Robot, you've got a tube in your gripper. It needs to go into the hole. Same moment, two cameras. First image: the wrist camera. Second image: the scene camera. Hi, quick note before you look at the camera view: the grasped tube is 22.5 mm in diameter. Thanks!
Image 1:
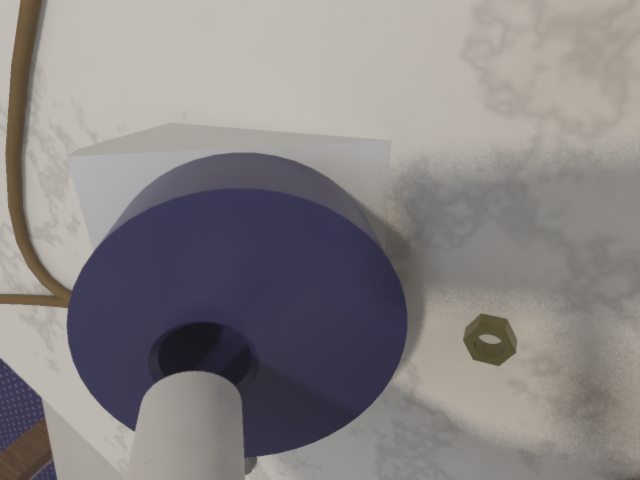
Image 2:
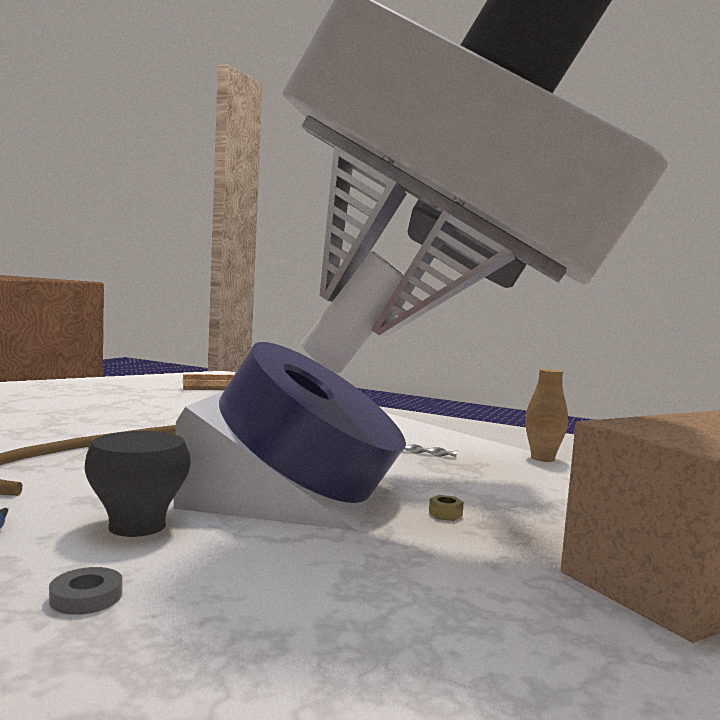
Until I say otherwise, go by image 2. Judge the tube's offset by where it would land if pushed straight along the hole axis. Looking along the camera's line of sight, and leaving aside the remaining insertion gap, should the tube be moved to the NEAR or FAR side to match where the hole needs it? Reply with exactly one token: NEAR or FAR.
FAR

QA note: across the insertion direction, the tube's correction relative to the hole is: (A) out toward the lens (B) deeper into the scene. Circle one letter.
B

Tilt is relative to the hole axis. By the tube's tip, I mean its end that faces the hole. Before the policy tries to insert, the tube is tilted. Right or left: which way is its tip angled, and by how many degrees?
Left, 4 degrees

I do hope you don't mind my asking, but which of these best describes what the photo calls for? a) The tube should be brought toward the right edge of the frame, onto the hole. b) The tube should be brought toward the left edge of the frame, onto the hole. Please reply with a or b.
a
